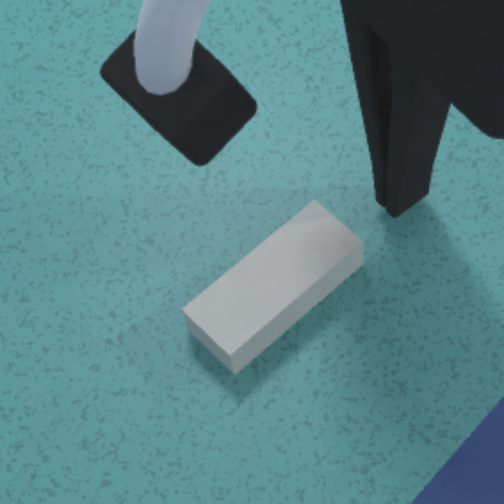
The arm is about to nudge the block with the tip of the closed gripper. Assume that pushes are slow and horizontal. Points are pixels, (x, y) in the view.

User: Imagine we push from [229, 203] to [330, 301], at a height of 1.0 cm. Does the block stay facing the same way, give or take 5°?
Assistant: No
